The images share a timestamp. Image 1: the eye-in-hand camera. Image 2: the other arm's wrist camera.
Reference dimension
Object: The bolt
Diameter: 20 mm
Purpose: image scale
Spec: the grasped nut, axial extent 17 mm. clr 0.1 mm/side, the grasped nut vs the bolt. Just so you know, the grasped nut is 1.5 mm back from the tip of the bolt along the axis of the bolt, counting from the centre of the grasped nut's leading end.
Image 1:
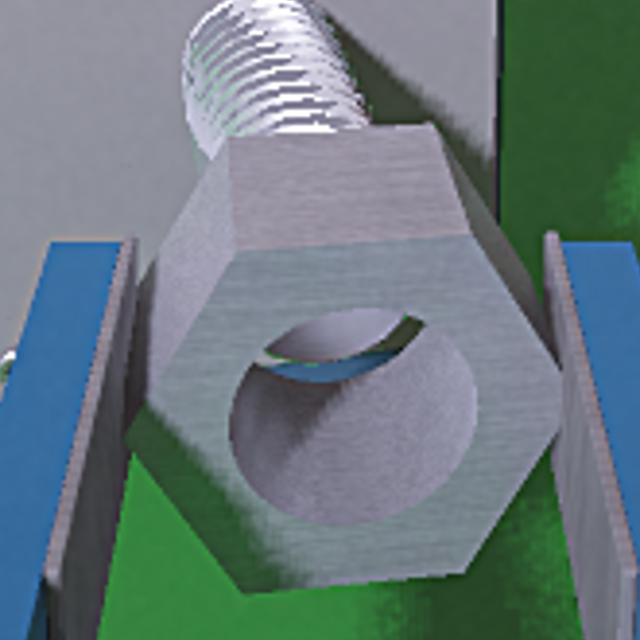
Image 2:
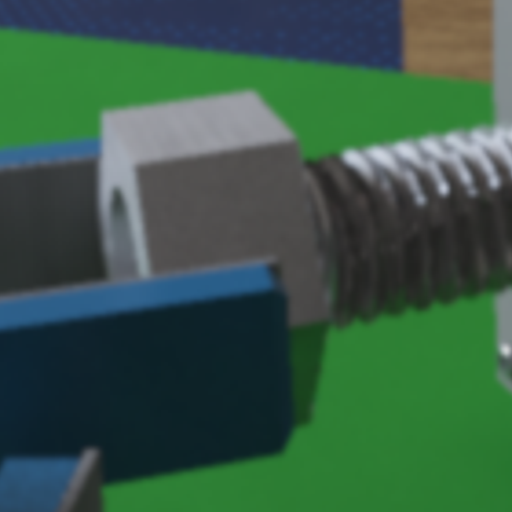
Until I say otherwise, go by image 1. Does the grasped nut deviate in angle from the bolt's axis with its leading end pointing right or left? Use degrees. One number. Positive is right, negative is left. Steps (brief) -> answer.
Leading end at (330, 286)
10 mm back along its center line: (343, 360)
If it were straight, that would be at (352, 357)
The difference has a component of 9.1 px left
At about 11.87 px/mm, that's 9.1 / 11.87 = 0.8 mm
Its rear end leans asin(0.8 / 10) = 5° that way, so its leading end points right
So: 5

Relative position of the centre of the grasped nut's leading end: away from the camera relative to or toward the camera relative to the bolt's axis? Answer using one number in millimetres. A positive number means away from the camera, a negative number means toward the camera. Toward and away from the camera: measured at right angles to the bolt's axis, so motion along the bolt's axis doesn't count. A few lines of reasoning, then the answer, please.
Image 1: leading end at (330, 286), bolt at (327, 276)
Image 2: leading end at (283, 252), bolt at (295, 249)
Let g be the gap along the axis, d the offset away from image 1's camera, and s the offset to the right in image 1
s ≈ 0.0 mm
In image 1 it looks 0.9 mm out along the axis: 0.59 g + 0.81 d = 0.9
In image 2 it looks 1.4 mm out along the axis: 0.95 g + 0.05 d - 0.3 s = 1.4
Solving: g = 1.5 mm, d = 0.0 mm
So: 0.0
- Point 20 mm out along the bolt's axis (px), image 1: (373, 427)
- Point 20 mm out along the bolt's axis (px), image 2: (114, 286)
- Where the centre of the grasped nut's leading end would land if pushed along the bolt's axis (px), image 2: (295, 249)
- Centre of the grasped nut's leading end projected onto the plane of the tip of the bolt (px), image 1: (327, 276)

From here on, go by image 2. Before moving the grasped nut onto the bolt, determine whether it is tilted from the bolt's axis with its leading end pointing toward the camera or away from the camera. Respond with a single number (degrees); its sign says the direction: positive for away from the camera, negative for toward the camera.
-4

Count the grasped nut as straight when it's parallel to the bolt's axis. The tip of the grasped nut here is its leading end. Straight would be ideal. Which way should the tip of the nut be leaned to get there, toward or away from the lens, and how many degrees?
Away from the lens, 4°
